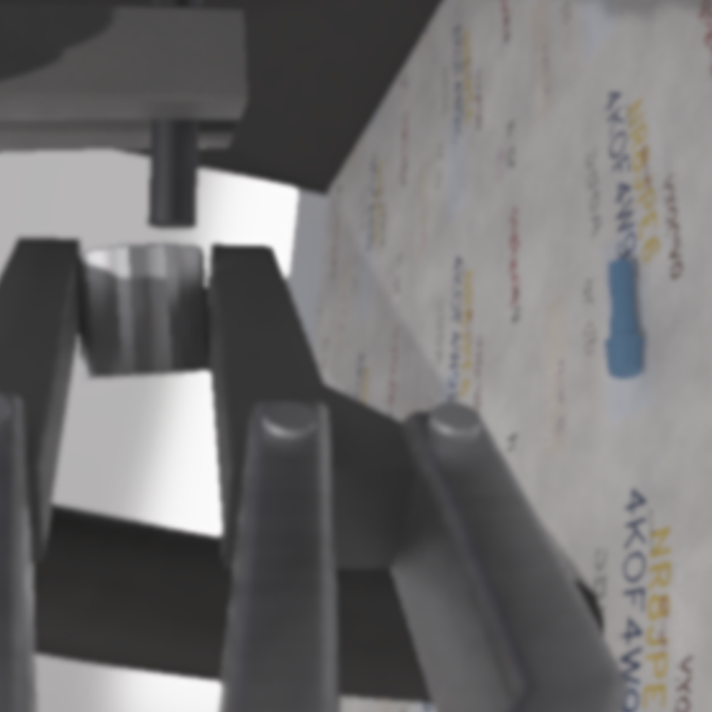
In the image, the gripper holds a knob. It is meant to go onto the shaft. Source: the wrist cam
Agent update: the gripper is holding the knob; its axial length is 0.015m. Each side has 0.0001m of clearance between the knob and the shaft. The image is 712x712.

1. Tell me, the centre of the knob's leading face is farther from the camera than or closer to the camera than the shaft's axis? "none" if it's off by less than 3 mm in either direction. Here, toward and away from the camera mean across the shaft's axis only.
none
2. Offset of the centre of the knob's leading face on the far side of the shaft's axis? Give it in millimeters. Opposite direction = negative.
-0.1
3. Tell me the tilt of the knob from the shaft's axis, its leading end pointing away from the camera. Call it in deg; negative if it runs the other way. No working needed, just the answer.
0
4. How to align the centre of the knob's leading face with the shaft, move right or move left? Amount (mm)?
right, 3.9 mm
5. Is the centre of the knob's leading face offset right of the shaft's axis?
no
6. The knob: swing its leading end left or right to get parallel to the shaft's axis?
right
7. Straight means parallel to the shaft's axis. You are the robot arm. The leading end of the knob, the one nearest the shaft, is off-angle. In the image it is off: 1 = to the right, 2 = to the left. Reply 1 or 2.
2
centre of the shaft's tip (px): [172, 225]
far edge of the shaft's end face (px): [171, 229]
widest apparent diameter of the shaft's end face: 49 px
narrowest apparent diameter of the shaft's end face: 9 px
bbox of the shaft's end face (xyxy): [147, 221, 196, 229]
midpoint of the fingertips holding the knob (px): [144, 282]
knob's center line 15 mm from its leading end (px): [147, 372]
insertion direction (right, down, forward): [0.03, -0.98, 0.19]
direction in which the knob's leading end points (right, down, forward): [-0.06, -0.98, 0.18]
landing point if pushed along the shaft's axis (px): [141, 224]
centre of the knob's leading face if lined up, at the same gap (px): [171, 254]
